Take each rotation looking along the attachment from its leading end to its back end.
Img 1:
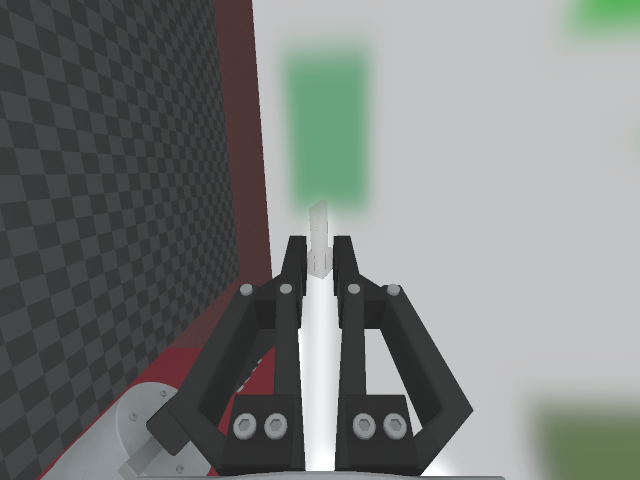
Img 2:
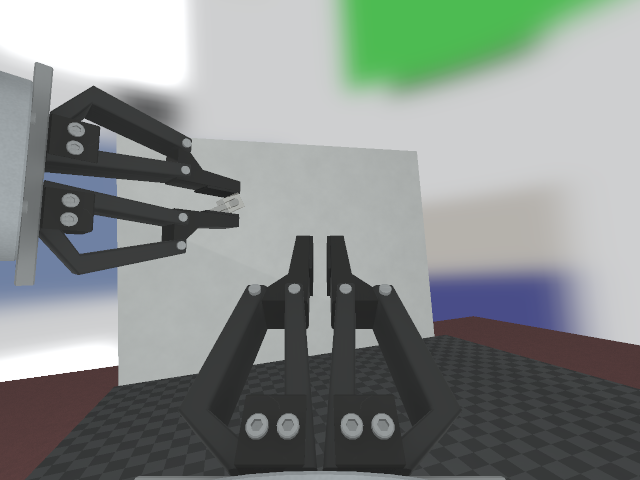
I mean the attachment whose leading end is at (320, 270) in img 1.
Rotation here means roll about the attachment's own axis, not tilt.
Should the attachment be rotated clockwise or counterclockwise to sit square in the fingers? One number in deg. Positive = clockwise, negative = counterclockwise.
30
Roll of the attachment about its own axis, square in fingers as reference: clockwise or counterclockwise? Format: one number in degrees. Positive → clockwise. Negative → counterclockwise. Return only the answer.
-30
